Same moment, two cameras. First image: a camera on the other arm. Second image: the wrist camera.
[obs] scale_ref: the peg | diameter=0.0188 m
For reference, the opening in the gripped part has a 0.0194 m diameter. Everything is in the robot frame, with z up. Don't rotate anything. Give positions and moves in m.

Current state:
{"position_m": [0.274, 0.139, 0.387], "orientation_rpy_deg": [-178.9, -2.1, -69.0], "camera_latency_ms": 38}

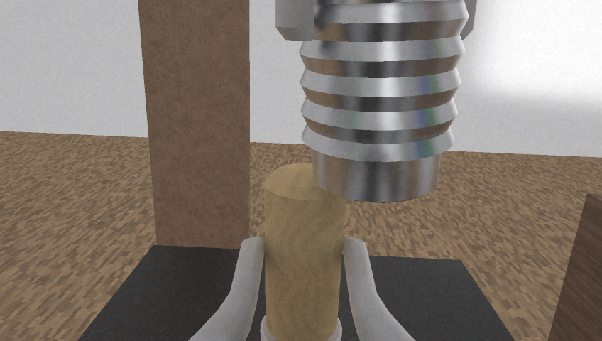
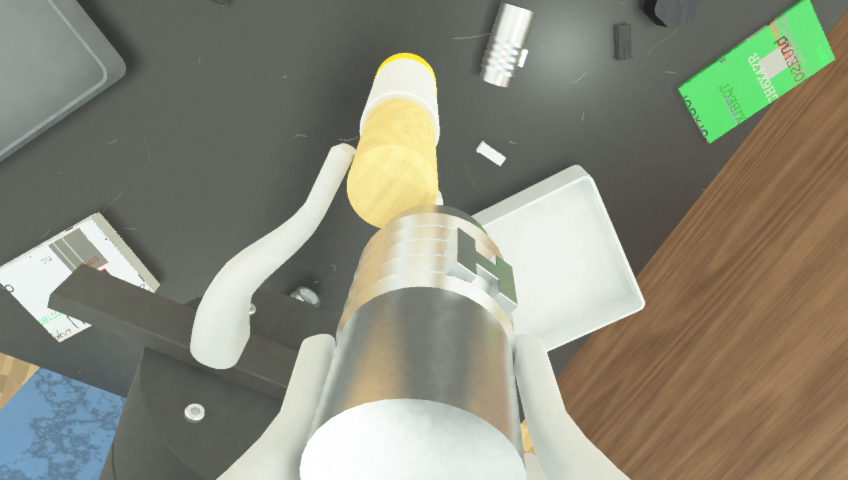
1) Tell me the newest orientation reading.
[-178.9, -2.1, -69.0]
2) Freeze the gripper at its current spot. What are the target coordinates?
[0.274, 0.139, 0.387]
